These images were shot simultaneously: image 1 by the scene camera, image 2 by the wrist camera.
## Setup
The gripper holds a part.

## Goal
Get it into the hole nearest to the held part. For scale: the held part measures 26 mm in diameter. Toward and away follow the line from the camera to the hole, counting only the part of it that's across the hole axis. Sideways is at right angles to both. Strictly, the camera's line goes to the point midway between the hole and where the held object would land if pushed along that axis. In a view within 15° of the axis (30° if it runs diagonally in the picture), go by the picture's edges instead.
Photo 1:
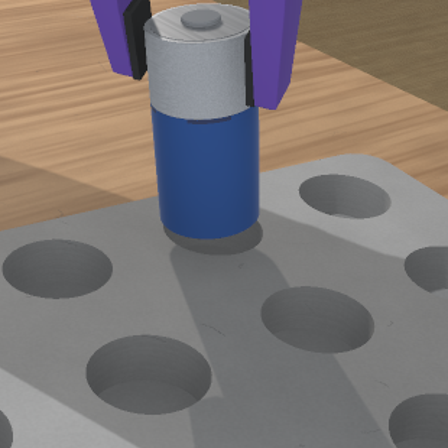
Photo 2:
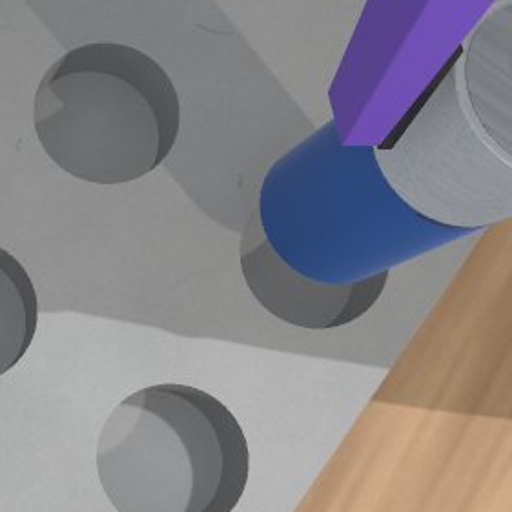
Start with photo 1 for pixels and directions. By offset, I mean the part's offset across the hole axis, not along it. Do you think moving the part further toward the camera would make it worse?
Yes

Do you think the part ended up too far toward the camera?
Yes

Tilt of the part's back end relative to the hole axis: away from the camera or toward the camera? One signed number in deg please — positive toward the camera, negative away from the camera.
+2

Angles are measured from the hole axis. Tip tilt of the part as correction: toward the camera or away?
As correction, the tip should be tilted 2° toward the camera.

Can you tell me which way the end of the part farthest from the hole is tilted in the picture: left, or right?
Left

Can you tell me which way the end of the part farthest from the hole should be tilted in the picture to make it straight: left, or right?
Right

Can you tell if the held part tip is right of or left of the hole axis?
left

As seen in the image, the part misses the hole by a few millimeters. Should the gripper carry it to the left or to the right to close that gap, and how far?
To the right, 1.3 mm
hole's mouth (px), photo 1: (213, 228)
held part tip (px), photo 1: (209, 213)
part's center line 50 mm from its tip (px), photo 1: (200, 21)
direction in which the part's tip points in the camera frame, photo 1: [0.05, 0.78, 0.62]
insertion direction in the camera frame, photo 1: [-0.07, 0.79, 0.61]
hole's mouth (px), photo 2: (314, 255)
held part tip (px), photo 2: (329, 212)
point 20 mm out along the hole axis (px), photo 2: (370, 228)
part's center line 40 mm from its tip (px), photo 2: (496, 117)
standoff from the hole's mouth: 7.6 mm
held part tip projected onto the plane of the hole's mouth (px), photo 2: (310, 223)
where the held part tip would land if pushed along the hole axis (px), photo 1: (207, 239)
